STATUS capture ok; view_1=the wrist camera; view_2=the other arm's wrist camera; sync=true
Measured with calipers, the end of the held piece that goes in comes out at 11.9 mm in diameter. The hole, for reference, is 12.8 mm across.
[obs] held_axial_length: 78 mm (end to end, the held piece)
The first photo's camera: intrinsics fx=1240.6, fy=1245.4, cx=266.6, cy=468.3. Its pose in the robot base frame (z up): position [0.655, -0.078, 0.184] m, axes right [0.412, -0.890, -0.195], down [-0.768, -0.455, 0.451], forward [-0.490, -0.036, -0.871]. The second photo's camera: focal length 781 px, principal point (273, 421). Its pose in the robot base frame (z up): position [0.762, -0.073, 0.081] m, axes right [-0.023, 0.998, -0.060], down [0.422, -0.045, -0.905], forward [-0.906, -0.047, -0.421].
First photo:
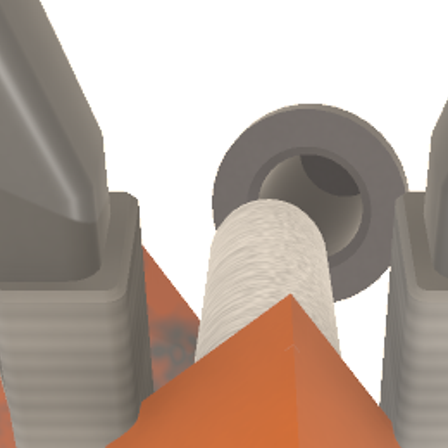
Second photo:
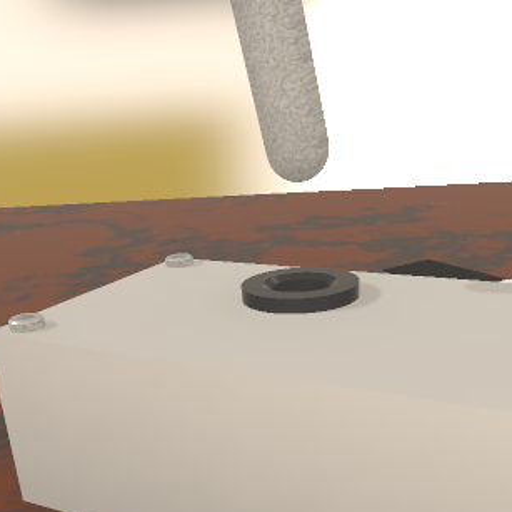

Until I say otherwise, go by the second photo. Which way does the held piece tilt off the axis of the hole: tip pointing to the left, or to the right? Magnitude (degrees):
Right, 10°

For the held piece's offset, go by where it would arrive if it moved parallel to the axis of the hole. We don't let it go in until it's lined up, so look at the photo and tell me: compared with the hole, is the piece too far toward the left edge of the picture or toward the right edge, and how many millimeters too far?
Toward the right edge, 2 mm

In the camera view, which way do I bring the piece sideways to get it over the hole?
To the left

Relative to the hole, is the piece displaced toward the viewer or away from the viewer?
Toward the viewer

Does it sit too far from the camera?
No.

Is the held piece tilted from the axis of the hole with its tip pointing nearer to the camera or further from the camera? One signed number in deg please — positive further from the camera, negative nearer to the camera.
6

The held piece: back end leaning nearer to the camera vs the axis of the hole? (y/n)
Yes
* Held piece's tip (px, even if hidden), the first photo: (268, 242)
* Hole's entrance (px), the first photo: (308, 210)
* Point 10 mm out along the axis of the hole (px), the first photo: (293, 234)
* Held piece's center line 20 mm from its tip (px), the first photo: (268, 305)
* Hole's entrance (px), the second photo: (300, 281)
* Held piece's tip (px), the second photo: (304, 180)
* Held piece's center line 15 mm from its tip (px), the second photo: (286, 96)
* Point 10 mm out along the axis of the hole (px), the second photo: (297, 231)
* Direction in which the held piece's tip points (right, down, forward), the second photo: [0.23, 0.84, 0.49]
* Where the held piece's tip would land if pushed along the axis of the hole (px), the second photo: (308, 283)
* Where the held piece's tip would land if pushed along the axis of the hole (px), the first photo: (300, 194)
